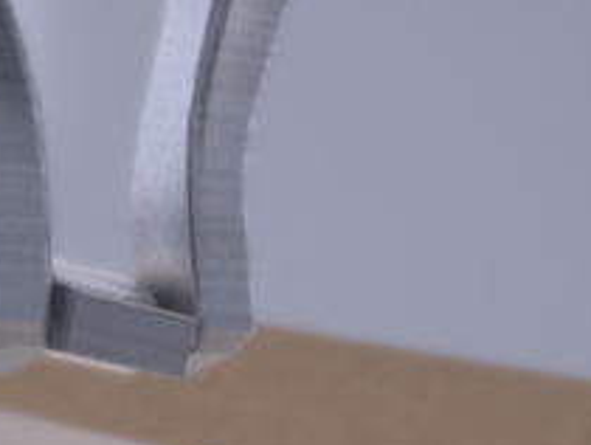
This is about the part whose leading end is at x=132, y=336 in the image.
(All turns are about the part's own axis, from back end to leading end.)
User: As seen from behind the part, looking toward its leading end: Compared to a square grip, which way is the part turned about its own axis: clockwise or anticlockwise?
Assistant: anticlockwise
